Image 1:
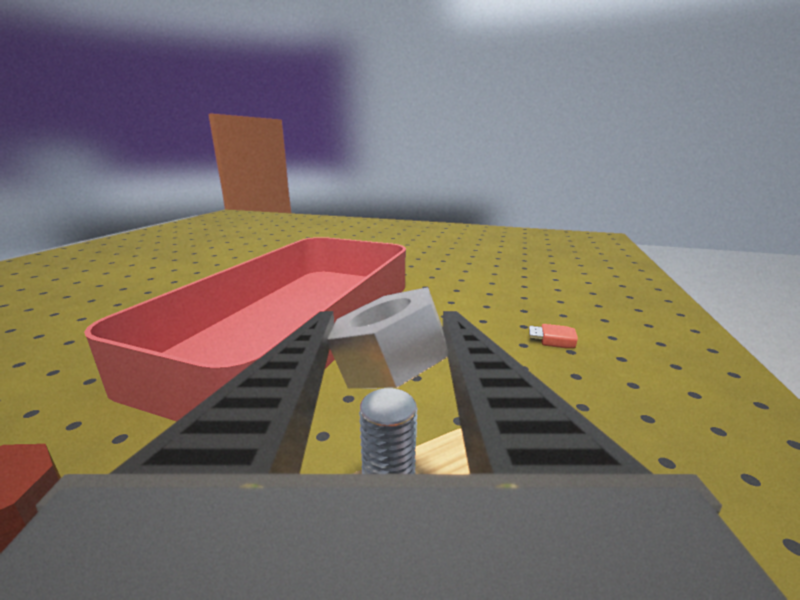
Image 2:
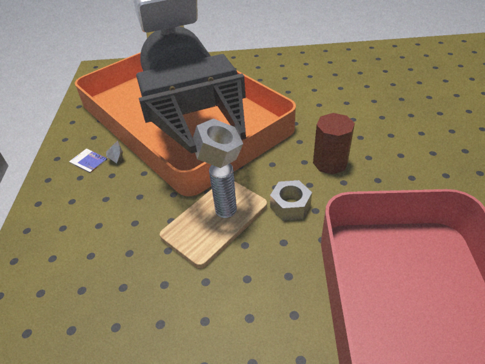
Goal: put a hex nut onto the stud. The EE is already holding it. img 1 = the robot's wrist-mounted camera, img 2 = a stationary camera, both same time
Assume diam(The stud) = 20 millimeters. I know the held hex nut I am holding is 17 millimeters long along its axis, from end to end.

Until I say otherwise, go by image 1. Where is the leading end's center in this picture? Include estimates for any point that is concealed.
(399, 360)
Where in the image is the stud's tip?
(388, 404)
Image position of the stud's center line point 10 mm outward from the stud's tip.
(388, 379)
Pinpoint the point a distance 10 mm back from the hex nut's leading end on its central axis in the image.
(387, 332)
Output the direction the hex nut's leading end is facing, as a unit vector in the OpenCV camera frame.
[0.35, 0.90, 0.25]
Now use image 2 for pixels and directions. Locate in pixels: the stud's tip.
(220, 168)
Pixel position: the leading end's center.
(213, 151)
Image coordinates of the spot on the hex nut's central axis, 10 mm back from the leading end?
(217, 141)
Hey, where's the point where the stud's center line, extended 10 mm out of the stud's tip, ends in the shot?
(219, 159)
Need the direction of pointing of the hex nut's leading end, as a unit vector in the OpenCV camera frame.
[-0.32, 0.67, 0.67]
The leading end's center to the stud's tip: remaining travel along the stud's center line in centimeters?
1.83 cm
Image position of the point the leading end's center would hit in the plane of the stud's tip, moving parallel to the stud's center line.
(216, 168)
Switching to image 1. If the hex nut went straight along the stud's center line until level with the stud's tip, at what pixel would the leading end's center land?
(398, 407)
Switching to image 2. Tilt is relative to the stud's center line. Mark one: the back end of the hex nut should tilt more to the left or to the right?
left
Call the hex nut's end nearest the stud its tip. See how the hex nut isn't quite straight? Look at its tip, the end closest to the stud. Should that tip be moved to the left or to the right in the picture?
Right
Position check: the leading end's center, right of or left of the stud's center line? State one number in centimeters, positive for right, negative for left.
-0.38
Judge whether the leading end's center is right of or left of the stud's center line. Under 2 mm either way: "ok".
left
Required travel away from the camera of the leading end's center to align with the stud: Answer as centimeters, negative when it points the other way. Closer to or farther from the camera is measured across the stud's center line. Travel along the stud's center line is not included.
-0.06
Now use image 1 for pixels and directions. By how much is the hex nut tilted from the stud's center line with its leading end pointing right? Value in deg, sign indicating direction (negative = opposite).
20
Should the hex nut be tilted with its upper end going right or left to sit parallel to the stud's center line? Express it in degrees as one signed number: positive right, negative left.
20
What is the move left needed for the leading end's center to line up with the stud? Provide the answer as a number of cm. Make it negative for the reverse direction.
0.36
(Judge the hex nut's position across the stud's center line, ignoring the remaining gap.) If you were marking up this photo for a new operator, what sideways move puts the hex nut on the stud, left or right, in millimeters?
Left, 3.6 mm
